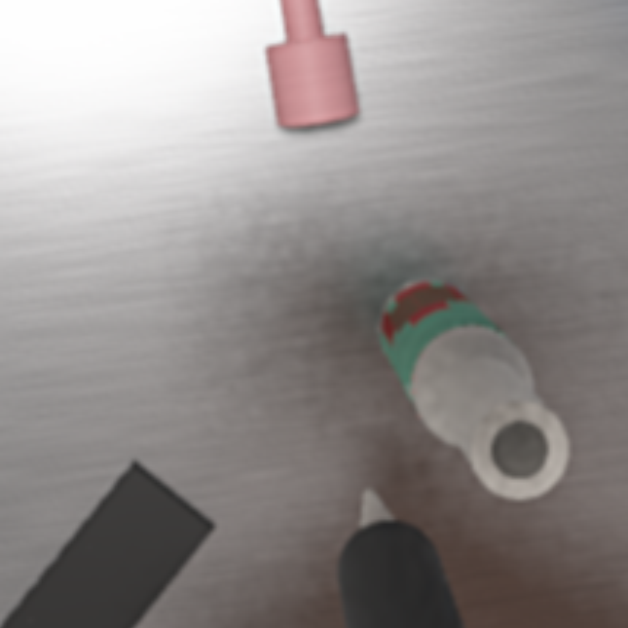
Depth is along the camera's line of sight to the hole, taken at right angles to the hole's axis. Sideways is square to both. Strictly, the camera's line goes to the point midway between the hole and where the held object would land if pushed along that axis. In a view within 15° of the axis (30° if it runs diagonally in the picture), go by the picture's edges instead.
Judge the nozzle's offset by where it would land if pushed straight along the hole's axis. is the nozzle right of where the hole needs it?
no
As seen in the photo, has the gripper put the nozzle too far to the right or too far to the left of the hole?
It has put it too far to the left.
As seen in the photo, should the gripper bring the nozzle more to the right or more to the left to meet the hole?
It should bring it more to the right.
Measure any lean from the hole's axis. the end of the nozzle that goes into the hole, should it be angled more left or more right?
left
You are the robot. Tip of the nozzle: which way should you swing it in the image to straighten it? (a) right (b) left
b
